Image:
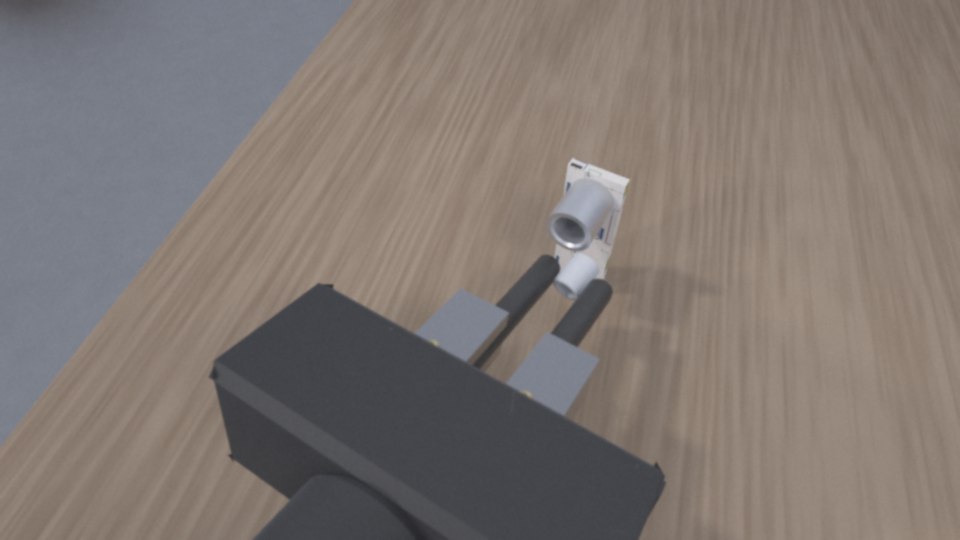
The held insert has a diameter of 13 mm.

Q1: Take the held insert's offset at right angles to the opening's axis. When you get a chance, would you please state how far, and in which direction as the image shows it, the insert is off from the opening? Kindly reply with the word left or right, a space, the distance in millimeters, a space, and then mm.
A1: right 13.6 mm
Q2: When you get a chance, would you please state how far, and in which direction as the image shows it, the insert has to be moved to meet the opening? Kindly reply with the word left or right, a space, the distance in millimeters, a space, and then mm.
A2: left 13.6 mm
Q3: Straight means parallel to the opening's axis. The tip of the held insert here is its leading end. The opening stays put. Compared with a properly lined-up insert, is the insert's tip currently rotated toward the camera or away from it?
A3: The tip is rotated 14° toward the camera.
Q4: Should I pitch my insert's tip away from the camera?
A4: Yes.
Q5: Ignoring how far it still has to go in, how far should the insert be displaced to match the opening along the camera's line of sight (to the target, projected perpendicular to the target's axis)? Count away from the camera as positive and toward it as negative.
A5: -7.6 mm
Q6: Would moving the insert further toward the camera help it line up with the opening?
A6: Yes
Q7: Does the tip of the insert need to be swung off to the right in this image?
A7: No.
